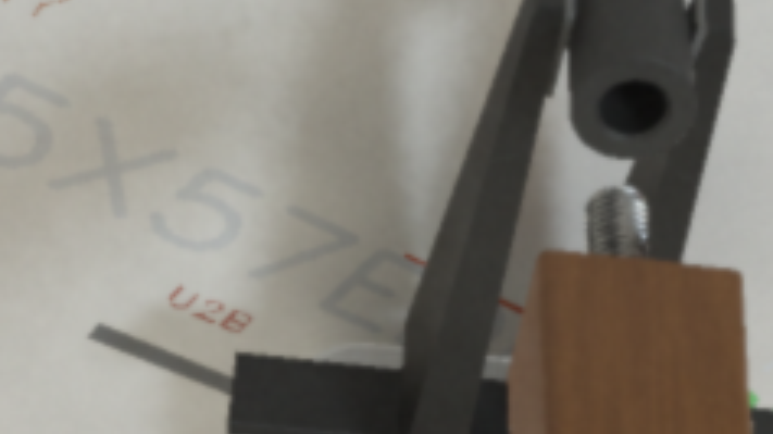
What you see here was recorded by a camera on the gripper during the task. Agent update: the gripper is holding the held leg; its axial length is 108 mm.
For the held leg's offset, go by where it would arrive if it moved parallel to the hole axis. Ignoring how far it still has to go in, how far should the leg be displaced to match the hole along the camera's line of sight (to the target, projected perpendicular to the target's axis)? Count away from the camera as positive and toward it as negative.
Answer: -2 mm
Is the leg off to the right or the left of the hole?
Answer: It's off to the left.
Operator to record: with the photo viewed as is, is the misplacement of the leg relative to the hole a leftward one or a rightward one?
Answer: Leftward
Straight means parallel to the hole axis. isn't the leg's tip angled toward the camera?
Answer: yes
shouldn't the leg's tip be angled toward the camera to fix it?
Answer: no
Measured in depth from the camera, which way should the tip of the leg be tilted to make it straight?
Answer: Away from the camera
